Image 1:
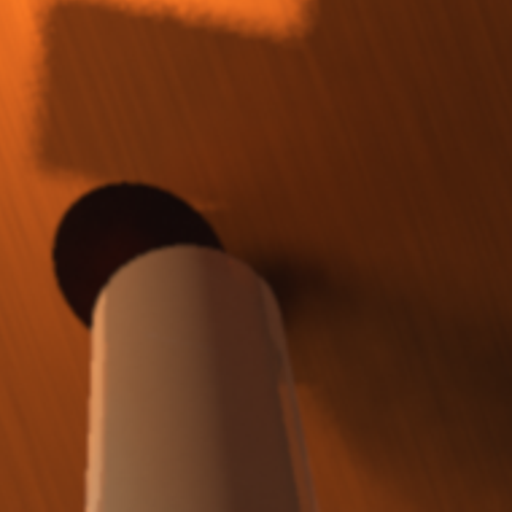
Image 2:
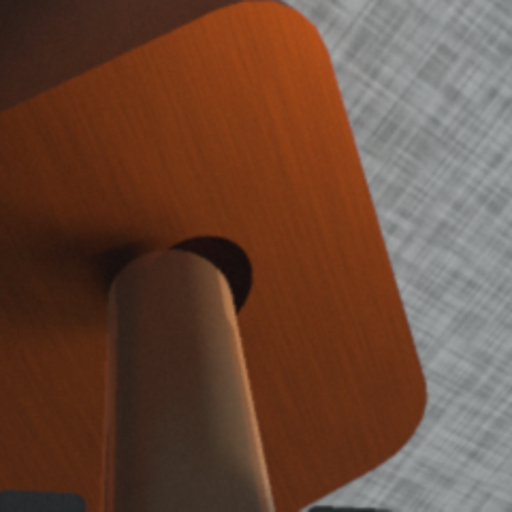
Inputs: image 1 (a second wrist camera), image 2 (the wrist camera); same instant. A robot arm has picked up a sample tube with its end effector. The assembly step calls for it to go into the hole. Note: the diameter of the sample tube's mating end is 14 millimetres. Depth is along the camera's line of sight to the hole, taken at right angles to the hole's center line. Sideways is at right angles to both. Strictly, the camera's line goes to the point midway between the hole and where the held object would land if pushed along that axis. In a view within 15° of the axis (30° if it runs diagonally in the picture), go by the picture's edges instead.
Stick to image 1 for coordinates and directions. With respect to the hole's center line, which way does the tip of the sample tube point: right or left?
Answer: Left
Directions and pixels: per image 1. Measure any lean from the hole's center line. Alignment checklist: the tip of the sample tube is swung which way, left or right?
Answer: left
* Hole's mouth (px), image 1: (139, 269)
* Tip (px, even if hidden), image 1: (186, 321)
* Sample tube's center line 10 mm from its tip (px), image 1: (193, 410)
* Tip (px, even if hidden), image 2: (169, 299)
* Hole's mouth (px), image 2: (196, 288)
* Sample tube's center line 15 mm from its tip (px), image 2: (176, 390)
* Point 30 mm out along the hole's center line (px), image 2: (320, 501)
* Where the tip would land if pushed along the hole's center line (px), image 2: (160, 282)
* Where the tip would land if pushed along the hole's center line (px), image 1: (196, 301)
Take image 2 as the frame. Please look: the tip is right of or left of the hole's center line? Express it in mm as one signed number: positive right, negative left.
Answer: -3
